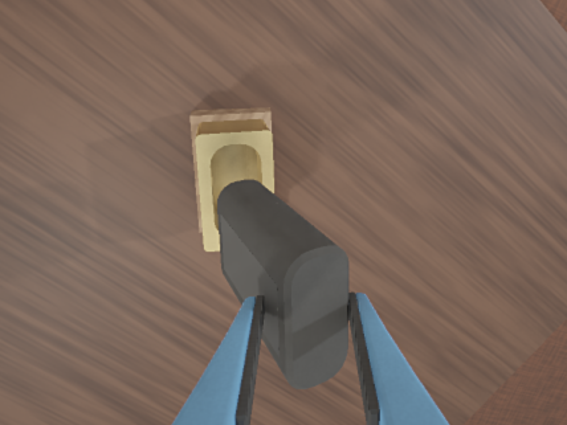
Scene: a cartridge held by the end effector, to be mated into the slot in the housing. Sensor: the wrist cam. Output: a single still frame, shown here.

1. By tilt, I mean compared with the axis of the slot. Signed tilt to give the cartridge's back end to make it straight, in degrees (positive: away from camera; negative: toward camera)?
-2°
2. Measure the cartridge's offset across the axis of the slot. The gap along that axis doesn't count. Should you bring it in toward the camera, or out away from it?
In toward the camera
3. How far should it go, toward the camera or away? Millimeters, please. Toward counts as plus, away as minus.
+5.0 mm
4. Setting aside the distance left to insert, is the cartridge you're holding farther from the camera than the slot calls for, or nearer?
Farther
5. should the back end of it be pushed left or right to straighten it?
left
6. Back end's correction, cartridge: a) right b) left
b
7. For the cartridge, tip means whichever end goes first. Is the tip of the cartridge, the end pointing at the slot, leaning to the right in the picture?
No
